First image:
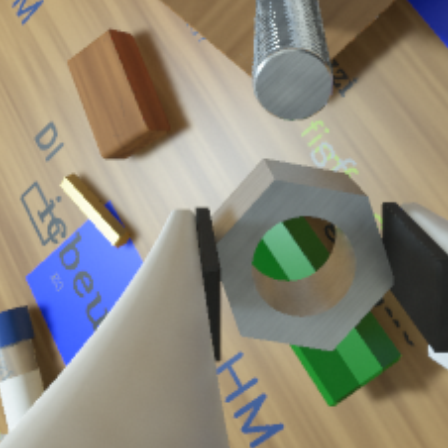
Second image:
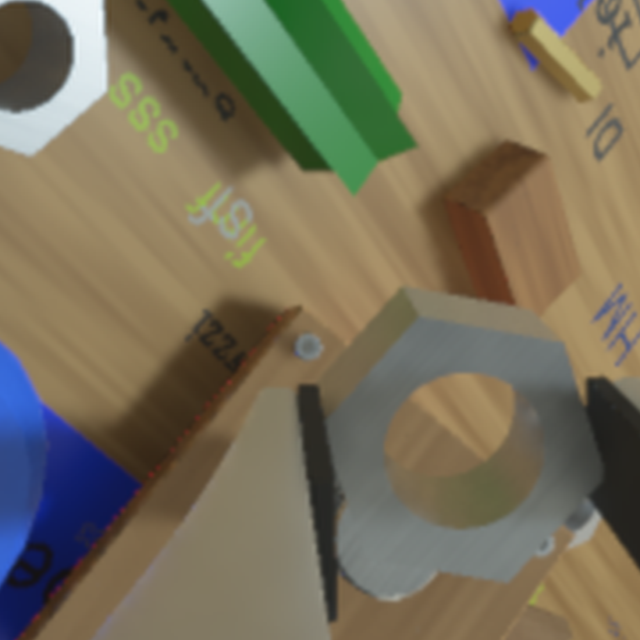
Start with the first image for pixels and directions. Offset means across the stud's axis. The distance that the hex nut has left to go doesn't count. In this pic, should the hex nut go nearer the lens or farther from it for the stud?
Nearer
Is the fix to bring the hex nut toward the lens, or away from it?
Toward the lens, 17.5 mm.
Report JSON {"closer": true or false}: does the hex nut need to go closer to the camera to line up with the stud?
{"closer": true}
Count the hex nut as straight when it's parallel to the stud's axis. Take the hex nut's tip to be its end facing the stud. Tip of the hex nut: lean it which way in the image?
Right
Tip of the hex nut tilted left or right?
Left
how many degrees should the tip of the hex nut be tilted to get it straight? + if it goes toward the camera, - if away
+16°
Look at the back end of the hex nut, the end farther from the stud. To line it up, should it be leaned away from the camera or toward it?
Away
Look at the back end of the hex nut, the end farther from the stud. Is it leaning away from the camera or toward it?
Toward it
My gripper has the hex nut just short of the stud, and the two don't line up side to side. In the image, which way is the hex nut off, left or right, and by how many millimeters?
Left, 2.5 mm
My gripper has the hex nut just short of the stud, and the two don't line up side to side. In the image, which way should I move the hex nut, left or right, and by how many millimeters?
Right, 2.5 mm
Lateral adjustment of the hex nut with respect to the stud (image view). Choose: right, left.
Right
